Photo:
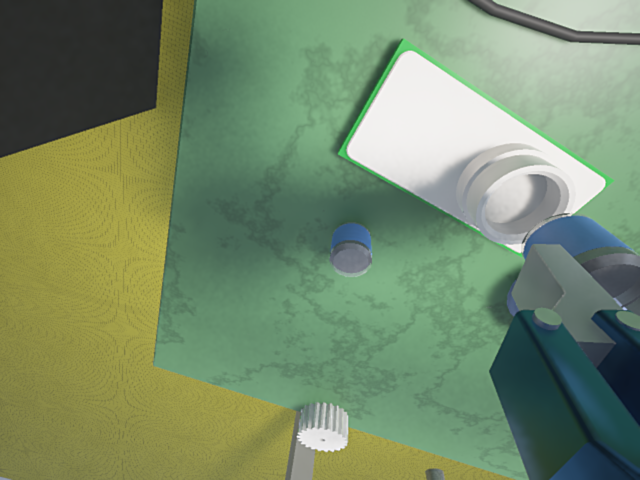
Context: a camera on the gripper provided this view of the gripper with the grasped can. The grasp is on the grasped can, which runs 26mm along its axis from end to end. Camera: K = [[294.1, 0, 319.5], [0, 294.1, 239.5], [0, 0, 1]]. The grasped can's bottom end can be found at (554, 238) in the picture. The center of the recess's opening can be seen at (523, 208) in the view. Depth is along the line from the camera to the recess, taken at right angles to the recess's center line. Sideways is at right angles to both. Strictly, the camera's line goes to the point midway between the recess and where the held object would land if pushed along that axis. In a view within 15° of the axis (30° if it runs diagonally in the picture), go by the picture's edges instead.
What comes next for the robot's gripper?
It's lined up and straight, so slide it straight in.
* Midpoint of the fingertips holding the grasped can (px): (588, 272)
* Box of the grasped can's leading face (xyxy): [524, 215, 586, 259]
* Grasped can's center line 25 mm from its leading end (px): (603, 287)
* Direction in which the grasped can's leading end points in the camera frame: [0.10, -0.56, 0.83]
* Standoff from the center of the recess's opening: 23.4 mm
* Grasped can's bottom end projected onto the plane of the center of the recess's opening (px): (523, 207)
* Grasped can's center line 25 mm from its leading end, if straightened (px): (603, 287)
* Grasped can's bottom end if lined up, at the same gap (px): (555, 239)
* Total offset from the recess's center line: 0.4 mm
